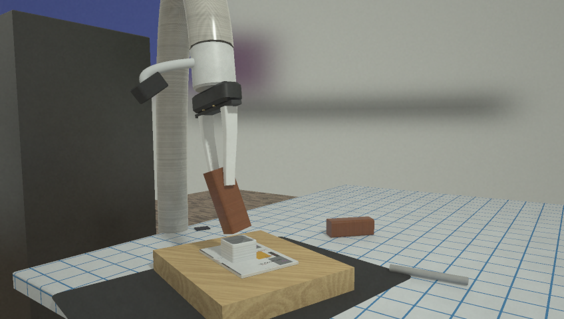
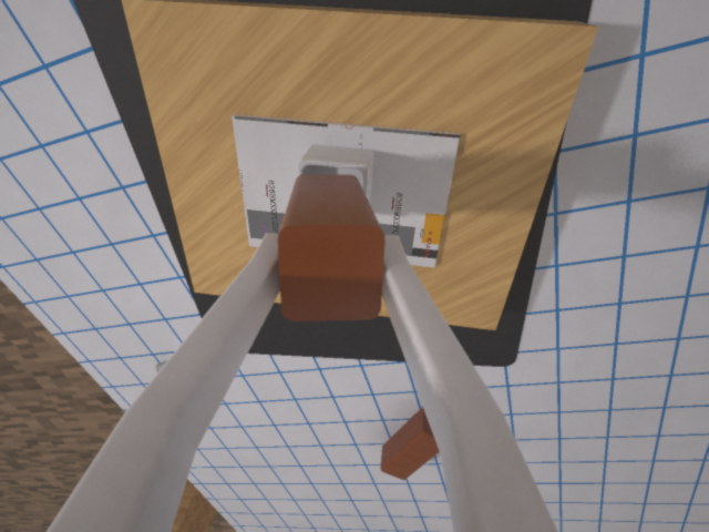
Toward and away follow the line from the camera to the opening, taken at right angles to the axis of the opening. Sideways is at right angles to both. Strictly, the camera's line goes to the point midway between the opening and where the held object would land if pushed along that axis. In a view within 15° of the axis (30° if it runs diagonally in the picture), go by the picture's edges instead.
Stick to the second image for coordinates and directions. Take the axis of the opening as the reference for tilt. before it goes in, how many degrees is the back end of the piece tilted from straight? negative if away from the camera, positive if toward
+17.1°
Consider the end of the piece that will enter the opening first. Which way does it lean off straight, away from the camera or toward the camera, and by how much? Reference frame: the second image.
Away from the camera, 17.1°
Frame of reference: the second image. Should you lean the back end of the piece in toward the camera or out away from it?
away
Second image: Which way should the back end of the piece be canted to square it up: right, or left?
It should be canted left.
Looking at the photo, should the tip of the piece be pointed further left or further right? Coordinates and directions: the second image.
It should be pointed further right.
